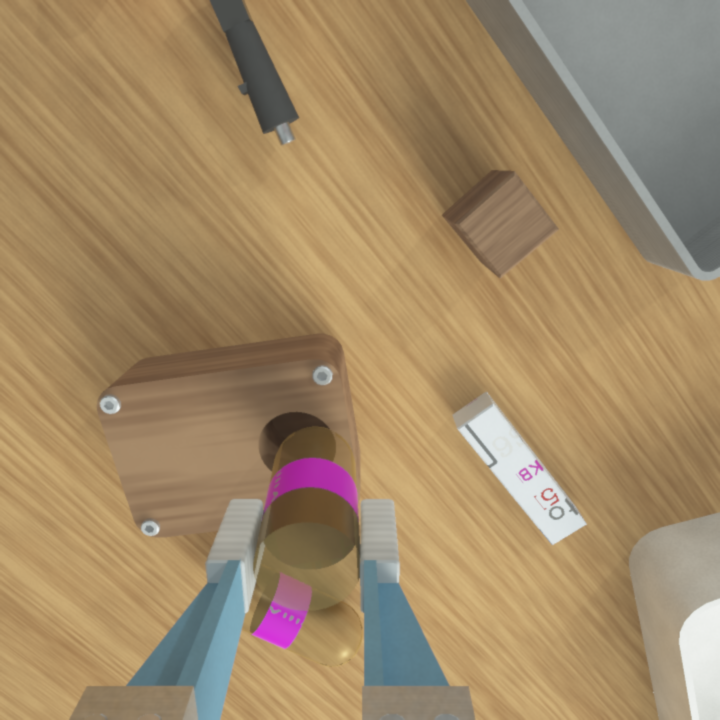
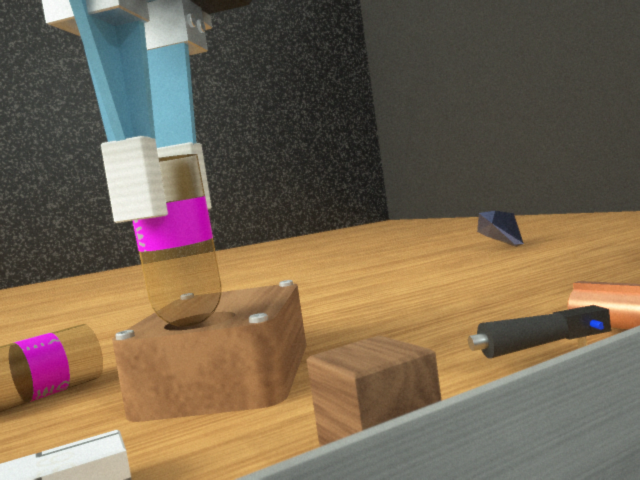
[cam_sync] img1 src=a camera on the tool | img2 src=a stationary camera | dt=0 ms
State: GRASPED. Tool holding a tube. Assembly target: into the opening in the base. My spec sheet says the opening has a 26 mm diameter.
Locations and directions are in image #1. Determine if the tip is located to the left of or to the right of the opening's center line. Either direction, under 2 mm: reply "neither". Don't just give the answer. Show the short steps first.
Tip at (316, 448), opening at (297, 447)
Gap along the axis ≈ 0.3 mm
Pushed straight in, it lands at (316, 447)
Its miss has a component of 18.8 px to the right
Scale that way ≈ 3.0 px/mm
Offset = 18.8 / 3.0 = 6.3 mm
So: Right

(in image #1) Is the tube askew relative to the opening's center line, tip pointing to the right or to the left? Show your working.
Tip at (316, 448)
50 mm back along its center line: (309, 543)
If it were straight, that would be at (300, 543)
The difference has a component of 8.9 px to the right
At about 4.01 px/mm, that's 8.9 / 4.01 = 2.2 mm
Its rear end leans asin(2.2 / 50) = 3° that way, so its tip points to the left
So: Left
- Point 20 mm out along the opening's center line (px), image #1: (289, 478)
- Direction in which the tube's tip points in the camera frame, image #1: [-0.04, -0.34, 0.94]
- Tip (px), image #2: (191, 324)
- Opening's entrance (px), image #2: (200, 320)
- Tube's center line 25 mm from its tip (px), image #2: (178, 255)
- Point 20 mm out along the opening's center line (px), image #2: (191, 267)
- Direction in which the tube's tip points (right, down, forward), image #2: [0.16, 0.98, 0.12]
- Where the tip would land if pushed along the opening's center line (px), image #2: (192, 325)

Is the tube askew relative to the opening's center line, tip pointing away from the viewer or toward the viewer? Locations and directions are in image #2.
Away

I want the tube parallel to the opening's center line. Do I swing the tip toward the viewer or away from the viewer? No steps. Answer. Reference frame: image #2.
Toward
